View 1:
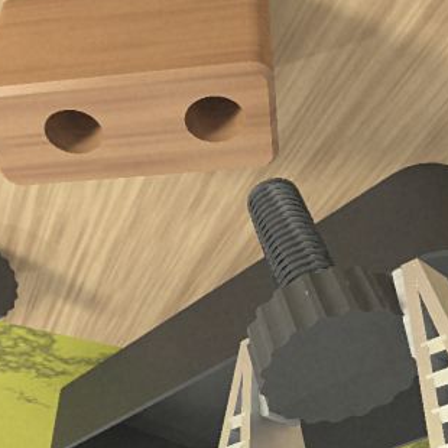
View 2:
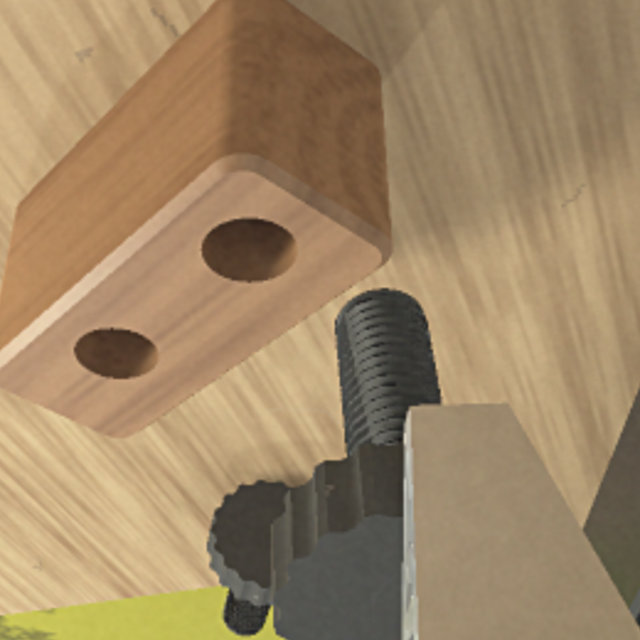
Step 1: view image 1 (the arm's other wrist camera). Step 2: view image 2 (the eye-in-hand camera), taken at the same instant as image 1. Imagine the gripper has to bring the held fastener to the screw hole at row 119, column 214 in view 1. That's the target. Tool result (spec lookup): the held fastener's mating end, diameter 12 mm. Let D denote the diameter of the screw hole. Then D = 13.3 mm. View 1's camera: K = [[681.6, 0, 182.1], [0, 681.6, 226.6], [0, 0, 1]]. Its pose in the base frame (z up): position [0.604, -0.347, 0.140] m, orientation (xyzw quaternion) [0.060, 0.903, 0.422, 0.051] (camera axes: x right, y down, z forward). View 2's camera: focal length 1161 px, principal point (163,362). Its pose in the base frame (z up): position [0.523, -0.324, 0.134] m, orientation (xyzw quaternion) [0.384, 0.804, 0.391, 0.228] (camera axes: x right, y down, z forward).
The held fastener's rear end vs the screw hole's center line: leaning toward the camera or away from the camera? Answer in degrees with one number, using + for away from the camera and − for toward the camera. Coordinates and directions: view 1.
-10
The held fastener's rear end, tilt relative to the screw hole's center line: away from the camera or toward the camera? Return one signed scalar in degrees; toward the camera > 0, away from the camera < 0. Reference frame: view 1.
10
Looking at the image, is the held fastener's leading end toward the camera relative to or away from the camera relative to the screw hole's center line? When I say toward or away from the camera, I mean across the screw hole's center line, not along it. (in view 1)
away
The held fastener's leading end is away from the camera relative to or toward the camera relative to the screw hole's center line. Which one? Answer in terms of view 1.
away
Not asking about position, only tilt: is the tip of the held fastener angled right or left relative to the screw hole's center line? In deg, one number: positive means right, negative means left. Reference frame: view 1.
-12
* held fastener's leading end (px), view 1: (272,198)
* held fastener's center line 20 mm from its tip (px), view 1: (298,259)
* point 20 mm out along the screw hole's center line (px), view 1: (213,187)
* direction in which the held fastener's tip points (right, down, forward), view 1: [-0.15, -0.62, 0.77]
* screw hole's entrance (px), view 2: (249,251)
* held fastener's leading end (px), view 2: (380,323)
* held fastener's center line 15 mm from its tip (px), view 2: (390,397)
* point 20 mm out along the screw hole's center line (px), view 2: (245,368)
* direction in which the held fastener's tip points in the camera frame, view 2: [0.07, -0.62, 0.78]
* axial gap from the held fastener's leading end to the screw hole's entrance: 12.5 mm
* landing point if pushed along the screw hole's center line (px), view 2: (376,251)
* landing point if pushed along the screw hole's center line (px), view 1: (270,158)
